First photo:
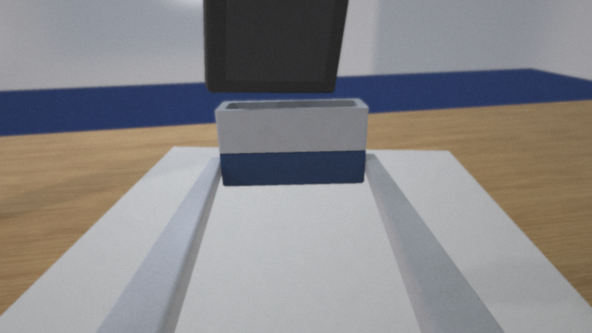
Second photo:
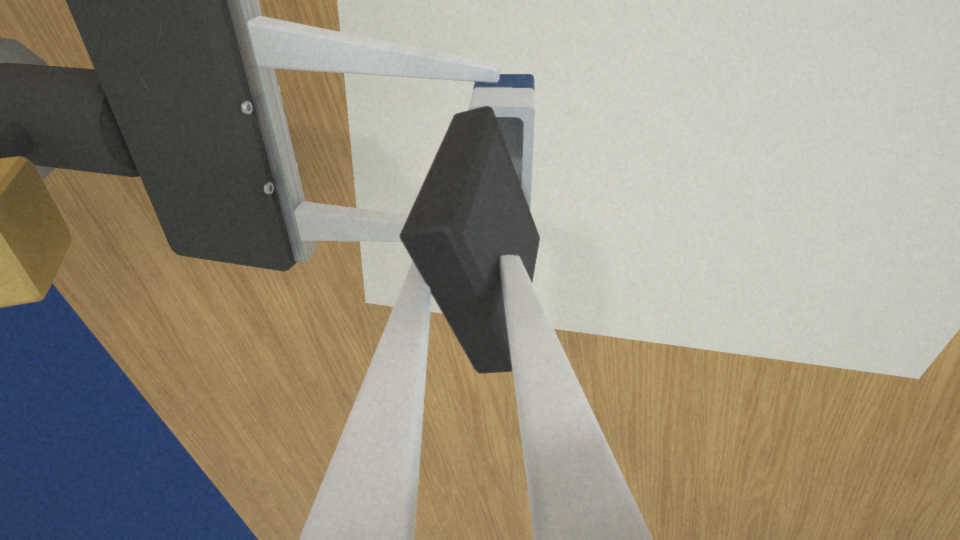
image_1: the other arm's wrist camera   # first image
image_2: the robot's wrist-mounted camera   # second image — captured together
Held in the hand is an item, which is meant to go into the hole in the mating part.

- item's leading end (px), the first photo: (271, 89)
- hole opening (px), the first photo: (291, 104)
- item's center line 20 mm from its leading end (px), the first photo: (275, 37)
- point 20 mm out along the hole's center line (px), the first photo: (290, 53)
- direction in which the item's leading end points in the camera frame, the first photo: [-0.10, 0.88, 0.46]
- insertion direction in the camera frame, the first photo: [0.02, 0.93, 0.36]
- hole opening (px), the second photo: (500, 193)
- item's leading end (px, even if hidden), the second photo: (500, 181)
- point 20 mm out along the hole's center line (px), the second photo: (497, 224)
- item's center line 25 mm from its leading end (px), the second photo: (486, 230)
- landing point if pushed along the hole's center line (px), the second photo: (500, 171)
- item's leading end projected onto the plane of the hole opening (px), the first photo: (272, 104)

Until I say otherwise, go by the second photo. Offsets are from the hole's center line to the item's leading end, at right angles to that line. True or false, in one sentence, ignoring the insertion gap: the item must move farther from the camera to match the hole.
True, it must move farther from the camera.

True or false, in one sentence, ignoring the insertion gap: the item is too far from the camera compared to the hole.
False, it is not too far from the camera.

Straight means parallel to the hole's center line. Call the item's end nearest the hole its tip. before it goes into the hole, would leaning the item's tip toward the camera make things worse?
yes

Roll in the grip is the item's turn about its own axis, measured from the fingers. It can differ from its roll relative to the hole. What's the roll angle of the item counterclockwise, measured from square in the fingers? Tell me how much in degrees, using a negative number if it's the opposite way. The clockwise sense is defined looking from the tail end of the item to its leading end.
20

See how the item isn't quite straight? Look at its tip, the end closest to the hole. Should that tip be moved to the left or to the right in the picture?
Left

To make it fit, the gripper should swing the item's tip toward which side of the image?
Left

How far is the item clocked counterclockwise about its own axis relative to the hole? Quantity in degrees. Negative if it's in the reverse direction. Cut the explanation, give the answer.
19

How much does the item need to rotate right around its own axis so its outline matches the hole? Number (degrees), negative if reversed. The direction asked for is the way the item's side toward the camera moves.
19
